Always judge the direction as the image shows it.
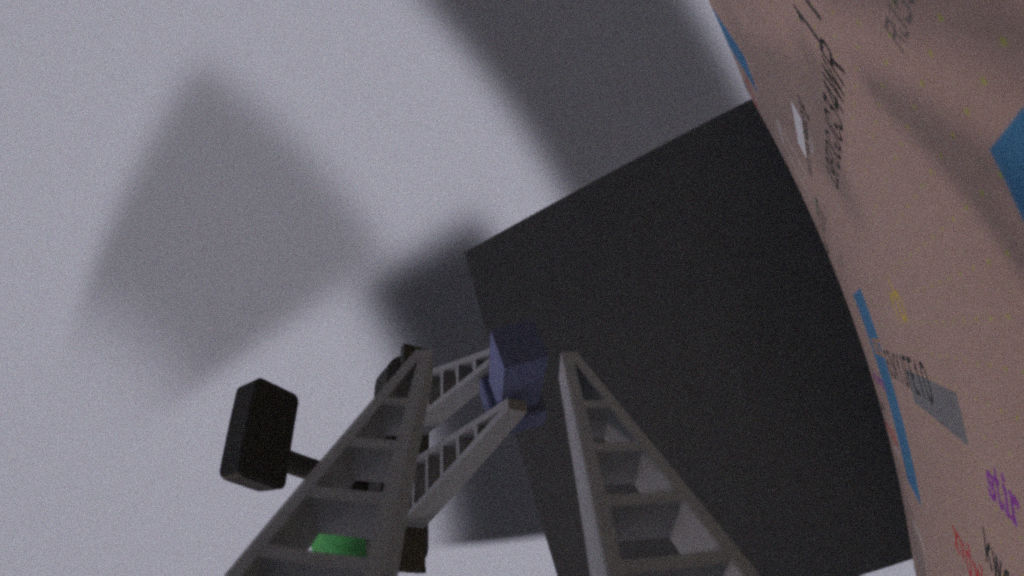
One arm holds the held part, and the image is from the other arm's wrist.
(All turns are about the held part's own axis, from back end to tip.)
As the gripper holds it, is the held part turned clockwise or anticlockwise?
anticlockwise
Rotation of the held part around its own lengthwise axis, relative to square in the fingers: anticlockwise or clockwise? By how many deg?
15 degrees anticlockwise
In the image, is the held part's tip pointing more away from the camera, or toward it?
toward
